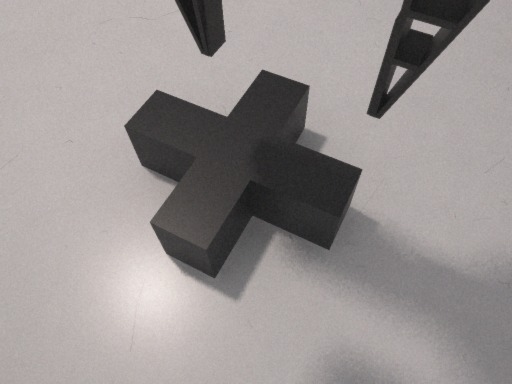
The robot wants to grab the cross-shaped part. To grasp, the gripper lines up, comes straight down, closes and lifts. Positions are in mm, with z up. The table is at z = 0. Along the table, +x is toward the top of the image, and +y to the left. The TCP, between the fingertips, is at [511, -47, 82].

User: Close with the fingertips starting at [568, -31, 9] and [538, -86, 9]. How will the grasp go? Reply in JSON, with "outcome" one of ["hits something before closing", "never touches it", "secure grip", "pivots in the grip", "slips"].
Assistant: {"outcome": "secure grip"}
